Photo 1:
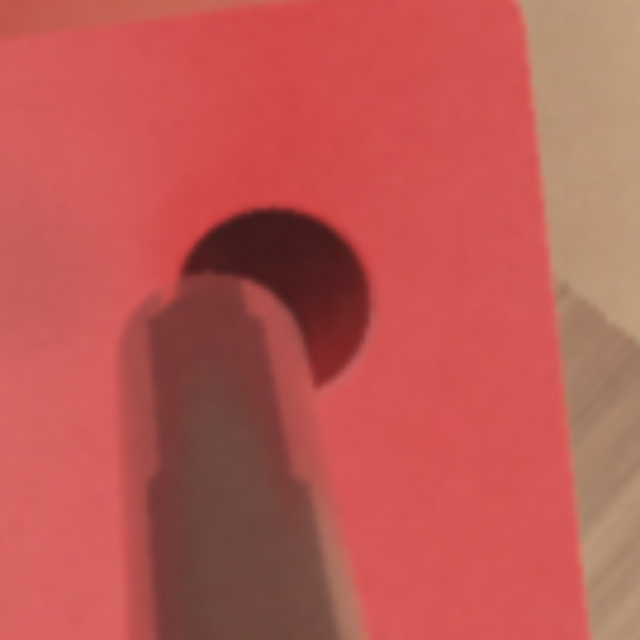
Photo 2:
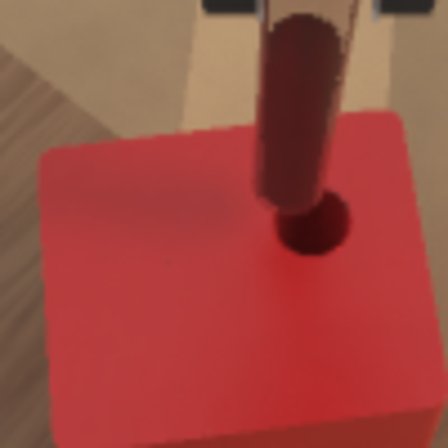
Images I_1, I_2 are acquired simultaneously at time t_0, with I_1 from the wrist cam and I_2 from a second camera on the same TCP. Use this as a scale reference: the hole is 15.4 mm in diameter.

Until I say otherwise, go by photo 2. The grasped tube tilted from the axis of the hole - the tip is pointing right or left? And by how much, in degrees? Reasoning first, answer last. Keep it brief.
Tip at x=288, y=183
50 mm back along its center line: x=302, y=64
If it were straight, that would be at x=282, y=51
The difference has a component of 19.7 px right
At about 6.43 px/mm, that's 19.7 / 6.43 = 3.1 mm
Its tail end leans asin(3.1 / 50) = 4° that way, so its tip points left
=> 4° left
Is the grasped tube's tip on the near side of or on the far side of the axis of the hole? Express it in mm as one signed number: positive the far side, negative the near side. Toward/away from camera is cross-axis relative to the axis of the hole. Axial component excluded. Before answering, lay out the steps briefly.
Photo 2: tip at x=288, y=183, hole at x=311, y=219
Photo 1: tip at x=209, y=362, hole at x=272, y=307
Let g be the gap along the axis, d the offset away from photo 2's camera, and s the offset to the right in photo 2
s ≈ -4.4 mm
In photo 2 it looks 6.9 mm out along the axis: 0.39 g + 0.92 d + 0.02 s = 6.9
In photo 1 it looks 4.0 mm out along the axis: 0.25 g - 0.97 d - 0.04 s = 4.0
Solving: g = 16.9 mm, d = 0.4 mm
=> +0.4
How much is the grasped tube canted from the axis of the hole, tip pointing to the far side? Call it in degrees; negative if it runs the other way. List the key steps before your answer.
Tip at x=288, y=183
50 mm back along its center line: x=302, y=64
If it were straight, that would be at x=282, y=51
The difference has a component of 13.5 px to the near side
At about 5.63 px/mm, that's 13.5 / 5.63 = 2.4 mm
Its tail end leans asin(2.4 / 50) = 3° that way, so its tip points to the far side
=> +3
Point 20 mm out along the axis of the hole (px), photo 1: x=271, y=377
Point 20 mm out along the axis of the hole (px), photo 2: x=311, y=178
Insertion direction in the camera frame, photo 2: [0.00, 0.39, 0.92]
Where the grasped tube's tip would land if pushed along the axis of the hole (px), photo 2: x=289, y=218
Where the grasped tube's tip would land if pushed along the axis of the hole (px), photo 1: x=214, y=303
